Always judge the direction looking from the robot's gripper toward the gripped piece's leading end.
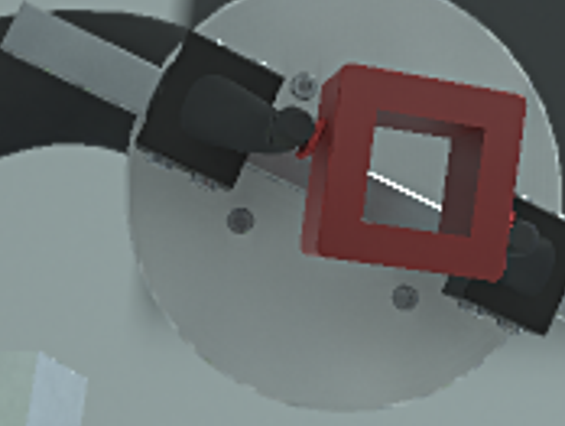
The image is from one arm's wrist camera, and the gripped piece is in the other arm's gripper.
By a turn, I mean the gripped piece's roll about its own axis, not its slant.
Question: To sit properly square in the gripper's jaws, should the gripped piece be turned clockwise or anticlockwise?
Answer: Anticlockwise
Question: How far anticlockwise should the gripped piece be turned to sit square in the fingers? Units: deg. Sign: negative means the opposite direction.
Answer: 17.3
